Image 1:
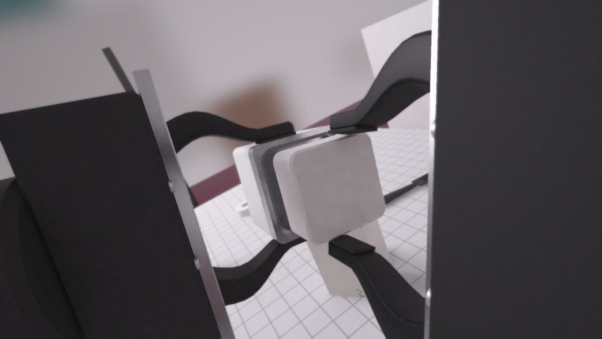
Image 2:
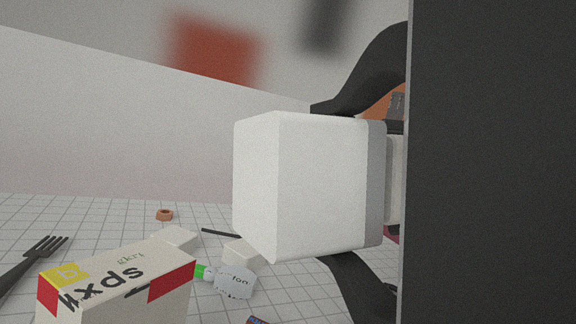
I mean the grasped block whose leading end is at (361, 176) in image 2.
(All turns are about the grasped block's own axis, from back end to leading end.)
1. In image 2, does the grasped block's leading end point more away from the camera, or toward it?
toward

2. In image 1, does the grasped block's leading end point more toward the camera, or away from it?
away

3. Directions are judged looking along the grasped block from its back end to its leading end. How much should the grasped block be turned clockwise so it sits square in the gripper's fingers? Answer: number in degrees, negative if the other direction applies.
16

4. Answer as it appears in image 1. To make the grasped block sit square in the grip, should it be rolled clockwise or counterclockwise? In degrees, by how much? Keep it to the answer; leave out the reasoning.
16° clockwise
